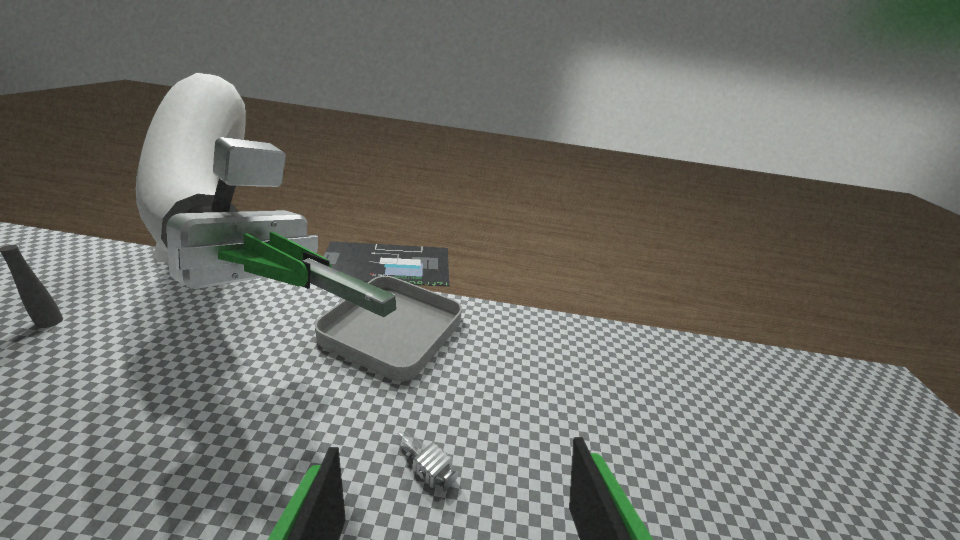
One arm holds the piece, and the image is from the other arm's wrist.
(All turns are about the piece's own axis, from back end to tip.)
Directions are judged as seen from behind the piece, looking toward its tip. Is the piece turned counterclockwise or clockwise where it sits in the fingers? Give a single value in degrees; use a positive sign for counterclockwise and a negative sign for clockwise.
-14.6
